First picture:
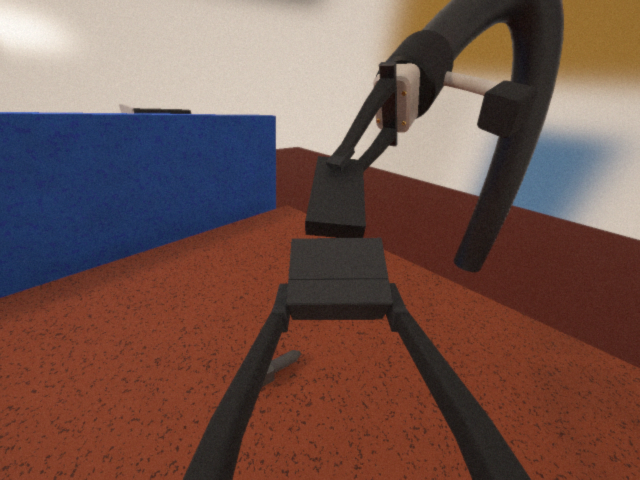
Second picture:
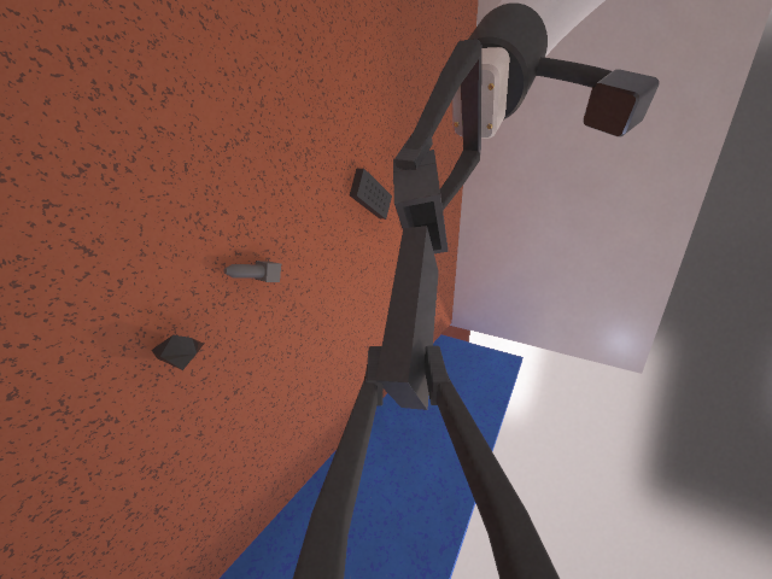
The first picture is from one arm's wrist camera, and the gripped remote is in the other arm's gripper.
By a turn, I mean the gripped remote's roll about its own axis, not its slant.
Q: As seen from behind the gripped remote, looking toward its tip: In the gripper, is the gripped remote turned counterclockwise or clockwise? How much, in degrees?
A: Counterclockwise, 17.0°

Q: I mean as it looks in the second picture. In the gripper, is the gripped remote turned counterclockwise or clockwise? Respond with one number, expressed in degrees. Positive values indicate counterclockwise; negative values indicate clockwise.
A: 17.0

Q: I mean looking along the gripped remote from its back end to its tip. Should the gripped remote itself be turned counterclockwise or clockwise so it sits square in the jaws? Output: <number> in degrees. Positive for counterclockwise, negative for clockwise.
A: -17.0
